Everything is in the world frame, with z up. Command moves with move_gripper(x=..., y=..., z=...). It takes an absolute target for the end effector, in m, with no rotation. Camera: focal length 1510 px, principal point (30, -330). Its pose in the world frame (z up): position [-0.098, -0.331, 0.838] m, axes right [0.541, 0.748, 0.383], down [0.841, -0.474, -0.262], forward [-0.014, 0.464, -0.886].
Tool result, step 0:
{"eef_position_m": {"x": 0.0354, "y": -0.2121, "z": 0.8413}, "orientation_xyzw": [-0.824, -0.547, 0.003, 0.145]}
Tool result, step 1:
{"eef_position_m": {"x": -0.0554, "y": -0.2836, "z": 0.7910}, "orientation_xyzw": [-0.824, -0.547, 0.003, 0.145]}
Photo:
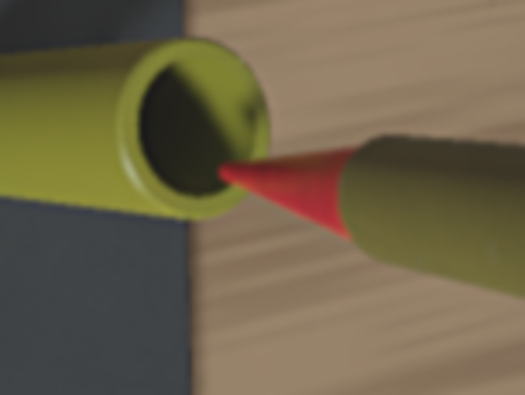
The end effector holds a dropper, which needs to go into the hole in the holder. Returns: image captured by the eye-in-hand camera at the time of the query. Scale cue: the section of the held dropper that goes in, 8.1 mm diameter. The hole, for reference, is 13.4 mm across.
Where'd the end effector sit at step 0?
{"x": 0.0354, "y": -0.2121, "z": 0.8413}
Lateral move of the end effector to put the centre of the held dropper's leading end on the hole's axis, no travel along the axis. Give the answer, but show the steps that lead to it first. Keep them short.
Now at {"x": -0.0554, "y": -0.2836, "z": 0.7910}
Move by {"x": -0.0043, "y": 0.0011, "z": 0.0000}
x: -0.0554 - 0.0043 = -0.0597
y: -0.2836 + 0.0011 = -0.2825
z: 0.7910 + 0.0000 = 0.7910
=> move_gripper(x=-0.0597, y=-0.2825, z=0.7910)
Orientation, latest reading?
[-0.824, -0.547, 0.003, 0.145]
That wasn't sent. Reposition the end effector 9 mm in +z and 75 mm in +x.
move_gripper(x=0.0196, y=-0.2836, z=0.8000)
